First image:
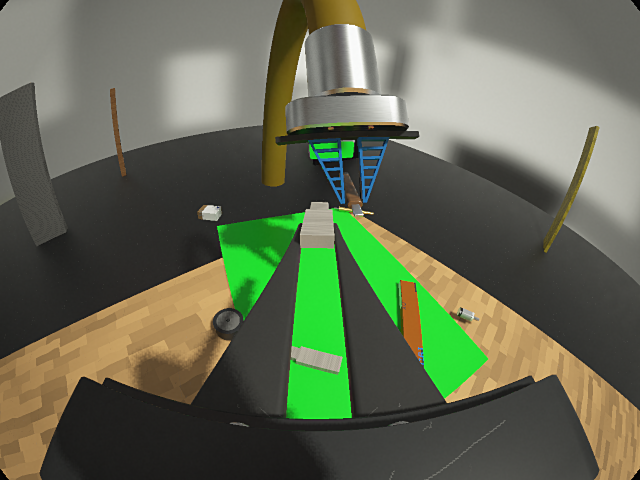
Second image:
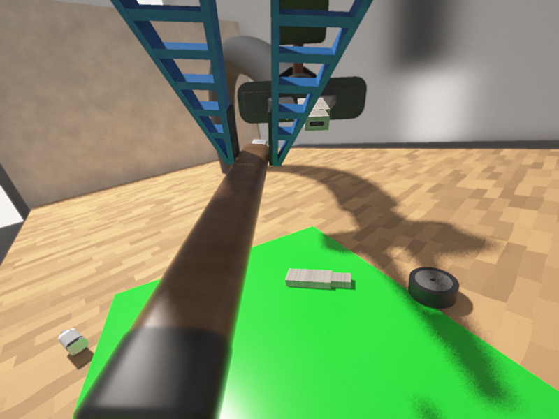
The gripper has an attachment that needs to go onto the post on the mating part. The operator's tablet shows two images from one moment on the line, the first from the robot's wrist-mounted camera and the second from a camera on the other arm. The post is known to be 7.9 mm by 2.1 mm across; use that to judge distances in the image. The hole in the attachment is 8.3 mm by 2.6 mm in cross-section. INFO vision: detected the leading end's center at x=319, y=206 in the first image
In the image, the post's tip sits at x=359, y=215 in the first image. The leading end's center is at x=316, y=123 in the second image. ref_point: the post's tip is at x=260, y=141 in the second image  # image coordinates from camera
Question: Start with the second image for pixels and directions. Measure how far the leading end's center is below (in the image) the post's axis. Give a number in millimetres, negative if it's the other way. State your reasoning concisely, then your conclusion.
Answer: Leading end at x=316, y=123, post at x=260, y=141
Gap along the axis ≈ 0.6 mm
Pushed straight on, it lands at x=317, y=123
Its miss has a component of 17.3 px toward the top of the picture
Scale that way ≈ 1.89 px/mm
Offset = 17.3 / 1.89 = 9.2 mm
Answer: -9.2

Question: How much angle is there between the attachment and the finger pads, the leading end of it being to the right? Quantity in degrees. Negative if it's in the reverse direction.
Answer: -2

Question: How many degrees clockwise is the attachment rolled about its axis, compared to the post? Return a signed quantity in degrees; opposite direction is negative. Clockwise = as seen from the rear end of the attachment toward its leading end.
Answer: 4

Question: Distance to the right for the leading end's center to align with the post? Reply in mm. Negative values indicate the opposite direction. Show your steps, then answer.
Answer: Leading end at x=316, y=123, post at x=260, y=141
Gap along the axis ≈ 0.6 mm
Pushed straight on, it lands at x=317, y=123
Its miss has a component of 56.2 px to the right
Scale that way ≈ 1.81 px/mm
Offset = 56.2 / 1.81 = 31.0 mm
Answer: -31.0

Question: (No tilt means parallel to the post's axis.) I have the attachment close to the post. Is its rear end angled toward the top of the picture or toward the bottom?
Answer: Top

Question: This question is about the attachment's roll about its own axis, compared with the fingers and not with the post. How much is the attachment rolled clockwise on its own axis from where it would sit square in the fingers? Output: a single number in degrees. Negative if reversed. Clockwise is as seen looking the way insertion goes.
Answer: 0

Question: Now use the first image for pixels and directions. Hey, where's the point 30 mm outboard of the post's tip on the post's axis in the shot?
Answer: x=365, y=233

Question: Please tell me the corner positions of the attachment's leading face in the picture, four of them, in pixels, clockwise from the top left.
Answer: x=311, y=202, x=328, y=202, x=328, y=211, x=311, y=211

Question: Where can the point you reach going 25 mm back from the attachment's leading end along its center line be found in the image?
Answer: x=318, y=217

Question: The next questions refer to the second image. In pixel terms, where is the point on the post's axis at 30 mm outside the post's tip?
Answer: x=264, y=131

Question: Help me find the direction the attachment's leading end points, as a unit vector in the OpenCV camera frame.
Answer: [-0.03, 0.57, -0.82]

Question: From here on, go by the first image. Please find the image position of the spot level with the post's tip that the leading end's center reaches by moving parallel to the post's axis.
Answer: x=319, y=206
